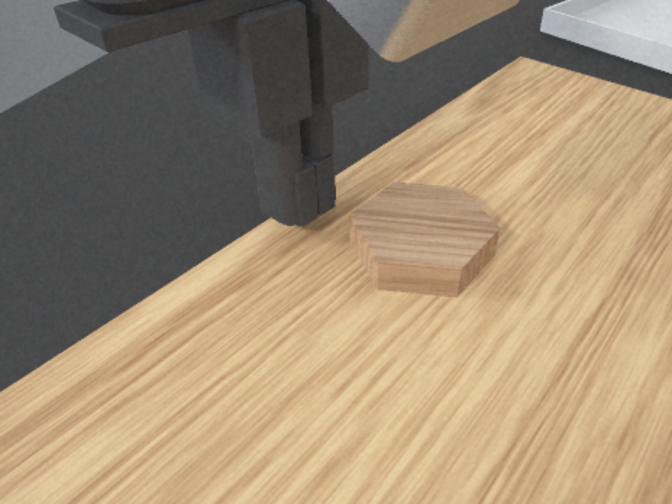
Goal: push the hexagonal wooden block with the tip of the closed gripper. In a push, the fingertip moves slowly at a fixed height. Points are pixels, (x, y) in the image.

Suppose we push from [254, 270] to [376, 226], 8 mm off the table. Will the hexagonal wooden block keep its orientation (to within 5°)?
No
